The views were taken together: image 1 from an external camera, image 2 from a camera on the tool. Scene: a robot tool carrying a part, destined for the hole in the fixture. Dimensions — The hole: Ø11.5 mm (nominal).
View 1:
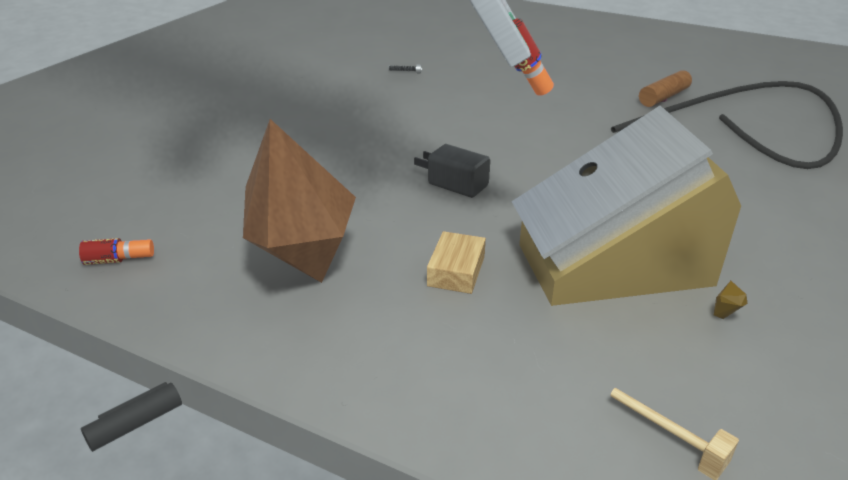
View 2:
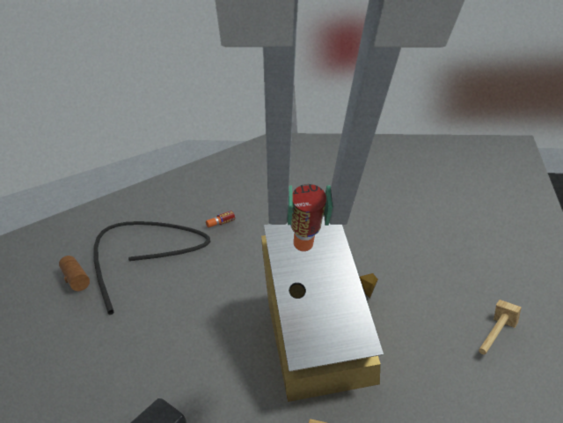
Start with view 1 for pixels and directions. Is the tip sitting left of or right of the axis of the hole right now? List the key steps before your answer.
Tip at (544, 89), hole at (588, 169)
Gap along the axis ≈ 64.6 mm
Pushed straight in, it lands at (590, 167)
Its miss has a component of 2.9 px right
Scale that way ≈ 1.67 px/mm
Offset = 2.9 / 1.67 = 1.7 mm
Answer: right

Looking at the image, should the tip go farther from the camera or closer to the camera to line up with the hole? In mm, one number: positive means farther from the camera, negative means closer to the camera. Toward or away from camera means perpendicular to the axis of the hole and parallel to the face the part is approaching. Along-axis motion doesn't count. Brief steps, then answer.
View 1: tip at (544, 89), hole at (588, 169)
View 2: tip at (303, 243), hole at (297, 290)
Let g be the gap along the axis, d the offset away from view 1's camera, and s the offset to the right in view 1
s ≈ 1.7 mm
In view 1 it looks 51.6 mm out along the axis: 0.8 g + 0.6 d = 51.6
In view 2 it looks -0.2 mm across the axis (right is positive): -0.97 d - 0.24 s = -0.2
Solving: g = 64.7 mm, d = -0.2 mm
Answer: +0.2
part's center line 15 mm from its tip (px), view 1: (532, 68)
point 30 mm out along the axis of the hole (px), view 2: (299, 272)
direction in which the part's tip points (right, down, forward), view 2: [0.00, 0.57, 0.82]
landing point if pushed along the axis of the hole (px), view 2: (297, 288)
